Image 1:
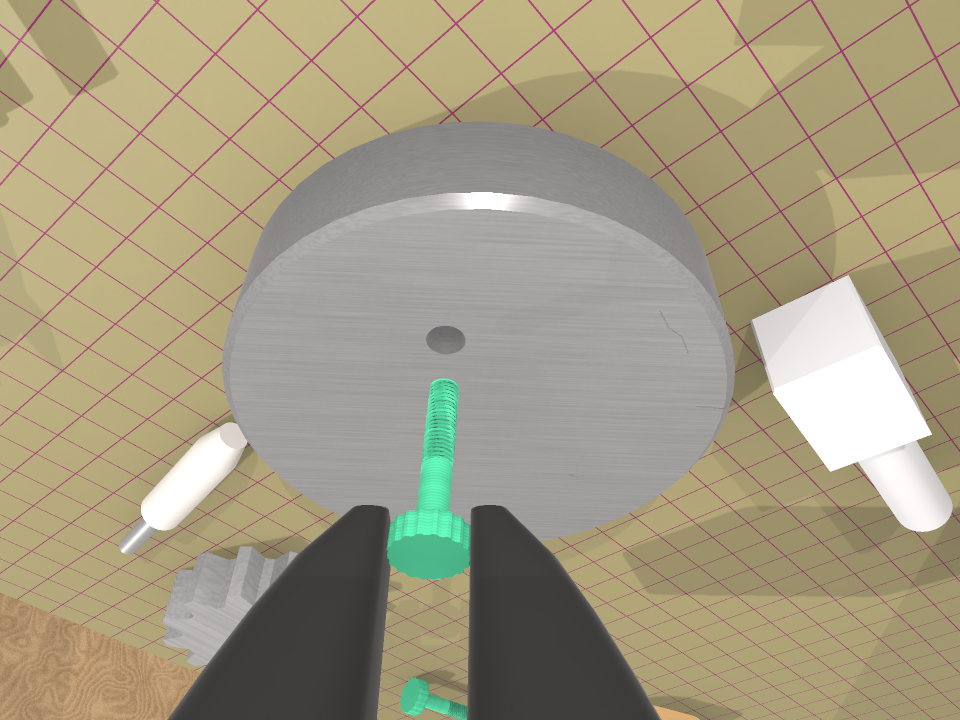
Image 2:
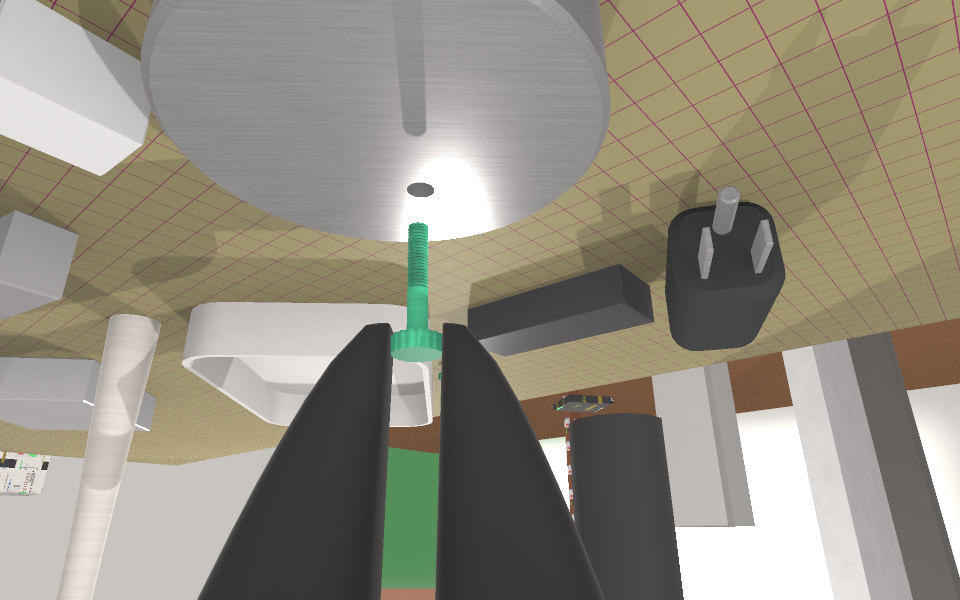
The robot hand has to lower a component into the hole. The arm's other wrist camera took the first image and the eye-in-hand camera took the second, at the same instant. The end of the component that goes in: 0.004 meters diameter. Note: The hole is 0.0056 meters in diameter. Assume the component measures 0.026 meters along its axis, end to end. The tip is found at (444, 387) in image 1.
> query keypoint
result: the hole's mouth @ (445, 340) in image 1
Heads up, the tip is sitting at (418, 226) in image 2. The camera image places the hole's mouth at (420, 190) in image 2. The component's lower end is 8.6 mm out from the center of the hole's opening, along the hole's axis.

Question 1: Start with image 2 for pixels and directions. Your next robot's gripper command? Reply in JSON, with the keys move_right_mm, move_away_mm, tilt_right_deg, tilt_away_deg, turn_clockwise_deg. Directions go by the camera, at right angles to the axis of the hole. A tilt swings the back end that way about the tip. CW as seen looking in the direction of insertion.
{"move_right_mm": 0.3, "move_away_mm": 0.5, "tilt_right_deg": -1, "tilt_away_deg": 0, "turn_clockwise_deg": 0}
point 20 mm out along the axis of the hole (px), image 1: (438, 452)
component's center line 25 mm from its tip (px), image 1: (429, 550)
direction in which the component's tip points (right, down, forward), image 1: [0.03, -0.70, 0.71]
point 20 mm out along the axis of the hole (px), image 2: (417, 281)
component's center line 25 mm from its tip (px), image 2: (417, 350)
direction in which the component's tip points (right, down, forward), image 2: [-0.03, -0.93, 0.38]
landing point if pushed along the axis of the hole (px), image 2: (419, 188)
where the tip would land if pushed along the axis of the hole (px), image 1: (447, 342)
